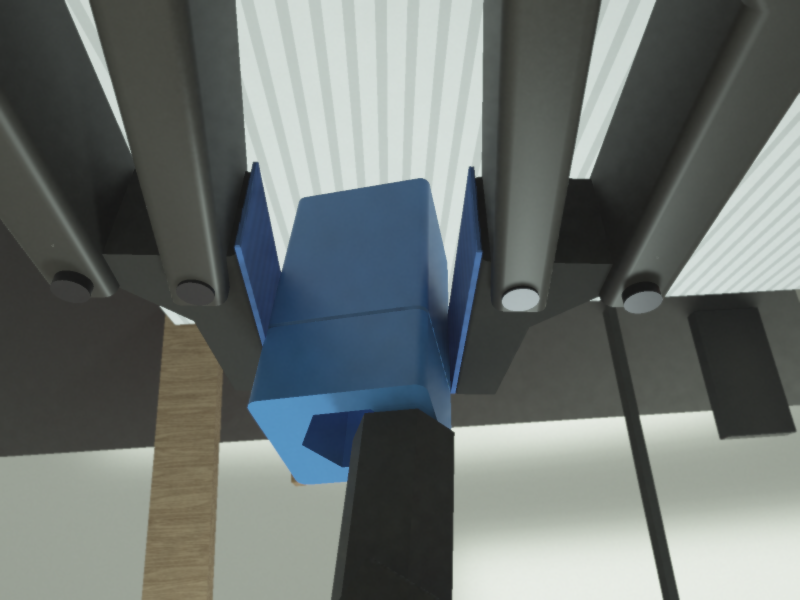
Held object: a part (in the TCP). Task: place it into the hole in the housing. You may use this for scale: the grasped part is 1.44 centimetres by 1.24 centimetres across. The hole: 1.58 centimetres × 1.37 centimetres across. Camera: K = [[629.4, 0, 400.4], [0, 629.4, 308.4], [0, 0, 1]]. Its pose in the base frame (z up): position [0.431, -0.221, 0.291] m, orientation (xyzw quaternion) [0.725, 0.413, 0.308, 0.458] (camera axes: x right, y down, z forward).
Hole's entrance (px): x=355, y=440
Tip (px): x=402, y=436
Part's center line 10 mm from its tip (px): x=397, y=505
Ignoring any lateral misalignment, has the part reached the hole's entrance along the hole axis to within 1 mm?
Yes
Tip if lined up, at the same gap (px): x=355, y=442
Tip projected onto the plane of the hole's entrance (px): x=402, y=433
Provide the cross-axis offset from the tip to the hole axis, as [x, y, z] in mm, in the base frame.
[-1.3, -6.8, 0.1]
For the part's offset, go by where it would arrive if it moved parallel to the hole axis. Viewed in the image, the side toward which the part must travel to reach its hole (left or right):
Left
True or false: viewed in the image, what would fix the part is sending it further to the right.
False
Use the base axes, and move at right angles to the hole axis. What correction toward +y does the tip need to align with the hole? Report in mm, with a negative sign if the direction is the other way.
-6.8
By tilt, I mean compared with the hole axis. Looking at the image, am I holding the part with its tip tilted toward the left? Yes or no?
No
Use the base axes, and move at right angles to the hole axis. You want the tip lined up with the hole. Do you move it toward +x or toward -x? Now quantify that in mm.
-x, 1.3 mm
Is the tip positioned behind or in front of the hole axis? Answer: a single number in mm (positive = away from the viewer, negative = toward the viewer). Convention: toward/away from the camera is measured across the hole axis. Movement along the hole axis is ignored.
-2.5
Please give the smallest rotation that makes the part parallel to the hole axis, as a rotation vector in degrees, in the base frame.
[-2, -1, -1]
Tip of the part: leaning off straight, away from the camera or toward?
Toward
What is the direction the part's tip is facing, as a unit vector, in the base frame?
[0.35, -0.04, -0.93]
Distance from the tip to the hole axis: 6.9 mm
